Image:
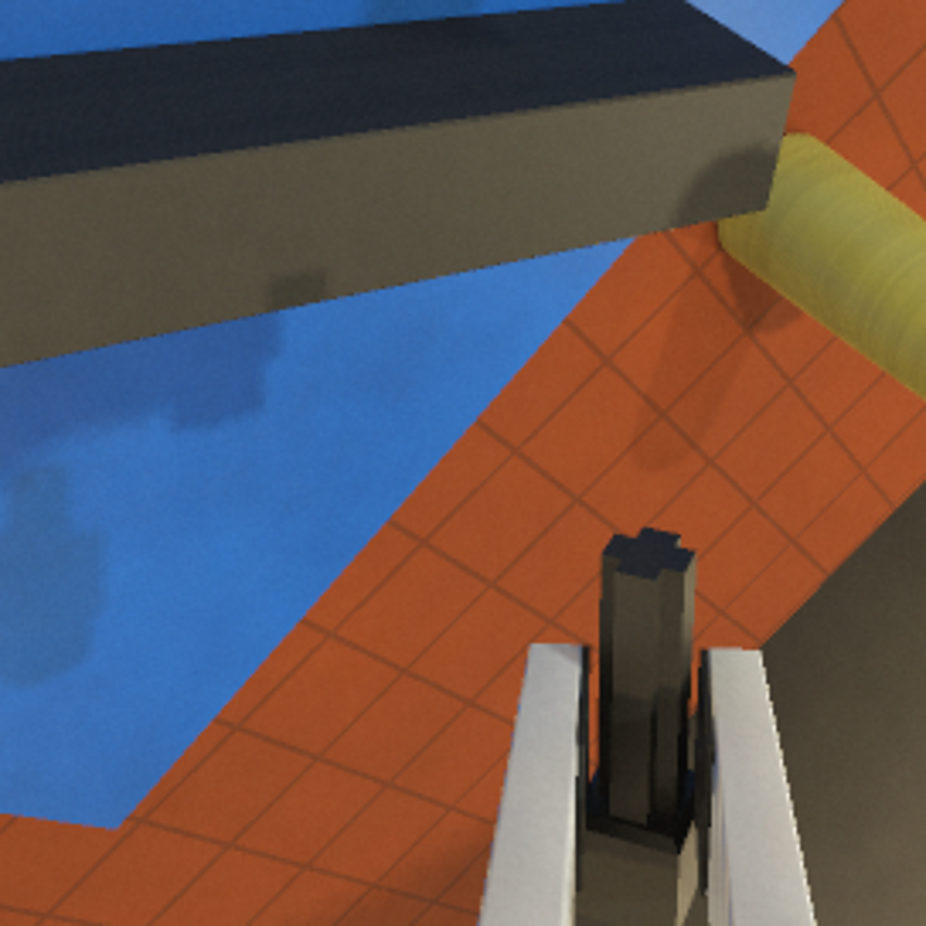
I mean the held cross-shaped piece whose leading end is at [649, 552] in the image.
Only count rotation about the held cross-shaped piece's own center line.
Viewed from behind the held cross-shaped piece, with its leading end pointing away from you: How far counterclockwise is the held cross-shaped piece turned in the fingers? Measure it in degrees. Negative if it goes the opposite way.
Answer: +19
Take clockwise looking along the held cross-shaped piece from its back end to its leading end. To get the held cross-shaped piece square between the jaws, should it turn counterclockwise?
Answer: no
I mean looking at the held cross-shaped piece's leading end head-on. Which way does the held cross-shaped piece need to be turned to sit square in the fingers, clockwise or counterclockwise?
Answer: counterclockwise
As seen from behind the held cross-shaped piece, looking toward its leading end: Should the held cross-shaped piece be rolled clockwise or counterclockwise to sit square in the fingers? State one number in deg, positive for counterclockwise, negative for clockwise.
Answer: -19
